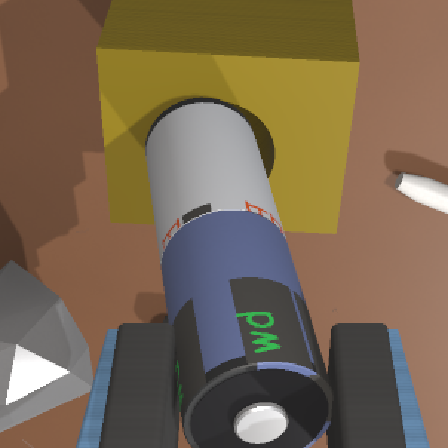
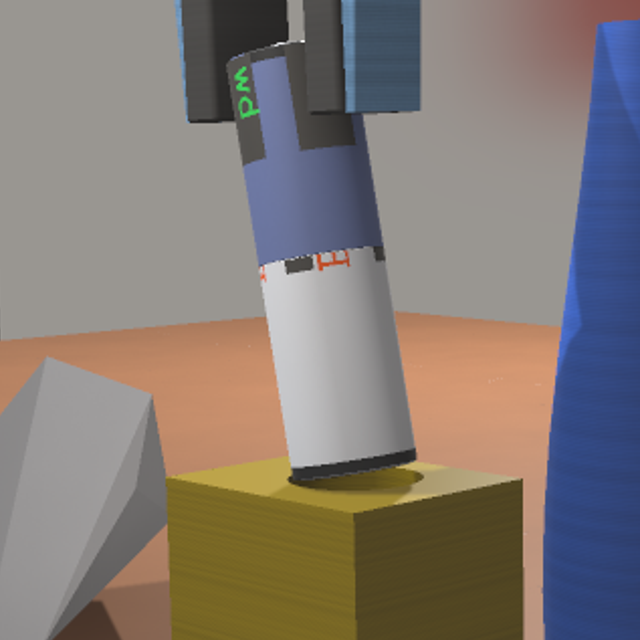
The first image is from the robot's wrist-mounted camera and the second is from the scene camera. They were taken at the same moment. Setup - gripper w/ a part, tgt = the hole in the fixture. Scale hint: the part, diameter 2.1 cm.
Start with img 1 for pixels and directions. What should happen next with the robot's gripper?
Tilt the part's rear end 10 degrees to the left, pivoting on its tip. Shift the part 3.2 mm to the right and 2.5 mm away from the viewer. Then guide it straight in.
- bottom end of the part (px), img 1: (200,146)
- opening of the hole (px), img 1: (215,154)
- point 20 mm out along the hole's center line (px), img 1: (209,215)
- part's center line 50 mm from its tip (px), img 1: (238,320)
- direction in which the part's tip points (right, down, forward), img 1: [-0.16, -0.68, 0.72]
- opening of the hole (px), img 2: (355,477)
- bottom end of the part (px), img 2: (355,471)
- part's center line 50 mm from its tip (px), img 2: (308,173)
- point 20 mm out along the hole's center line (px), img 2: (353,360)
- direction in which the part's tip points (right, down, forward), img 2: [0.16, 0.99, 0.03]
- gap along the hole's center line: 1.9 mm
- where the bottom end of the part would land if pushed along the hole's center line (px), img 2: (355,482)
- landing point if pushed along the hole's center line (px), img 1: (200,141)
